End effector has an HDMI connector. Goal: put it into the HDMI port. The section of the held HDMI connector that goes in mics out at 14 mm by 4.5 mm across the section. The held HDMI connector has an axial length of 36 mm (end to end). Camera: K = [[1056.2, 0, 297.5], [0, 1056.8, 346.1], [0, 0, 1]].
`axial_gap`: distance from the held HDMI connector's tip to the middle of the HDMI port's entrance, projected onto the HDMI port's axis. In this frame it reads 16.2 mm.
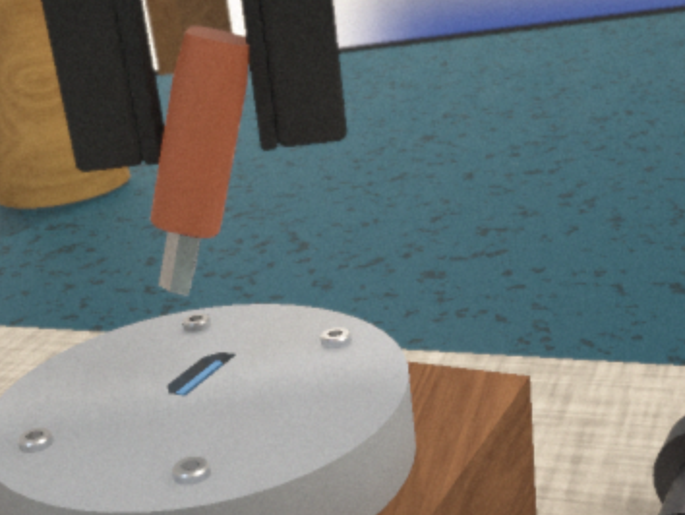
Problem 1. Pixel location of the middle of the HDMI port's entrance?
(198, 372)
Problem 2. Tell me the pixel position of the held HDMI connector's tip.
(177, 278)
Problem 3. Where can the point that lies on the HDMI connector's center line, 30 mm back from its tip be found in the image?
(212, 75)
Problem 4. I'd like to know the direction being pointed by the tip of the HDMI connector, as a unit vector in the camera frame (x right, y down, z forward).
[-0.20, 0.91, 0.36]
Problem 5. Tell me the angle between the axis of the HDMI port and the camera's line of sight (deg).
65 deg
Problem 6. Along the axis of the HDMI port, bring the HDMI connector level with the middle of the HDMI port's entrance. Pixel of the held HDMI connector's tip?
(196, 375)
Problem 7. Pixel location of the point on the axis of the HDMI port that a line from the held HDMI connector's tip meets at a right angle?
(180, 275)
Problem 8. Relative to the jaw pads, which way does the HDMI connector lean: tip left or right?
left
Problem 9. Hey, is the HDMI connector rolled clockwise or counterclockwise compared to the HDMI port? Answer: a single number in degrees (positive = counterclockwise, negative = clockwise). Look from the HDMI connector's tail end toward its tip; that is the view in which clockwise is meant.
30
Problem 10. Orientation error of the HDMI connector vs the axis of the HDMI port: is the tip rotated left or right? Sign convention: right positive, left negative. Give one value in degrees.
-20
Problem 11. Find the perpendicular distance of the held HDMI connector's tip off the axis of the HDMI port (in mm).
0.9 mm
